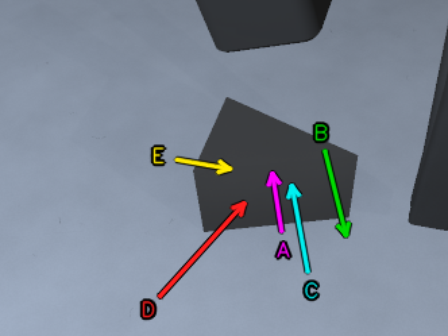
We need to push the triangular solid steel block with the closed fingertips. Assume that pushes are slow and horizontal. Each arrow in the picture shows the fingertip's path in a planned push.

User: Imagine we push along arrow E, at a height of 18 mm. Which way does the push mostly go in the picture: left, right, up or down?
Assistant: right

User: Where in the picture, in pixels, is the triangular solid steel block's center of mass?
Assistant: [259, 172]

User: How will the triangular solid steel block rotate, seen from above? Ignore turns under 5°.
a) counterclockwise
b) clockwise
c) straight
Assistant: c
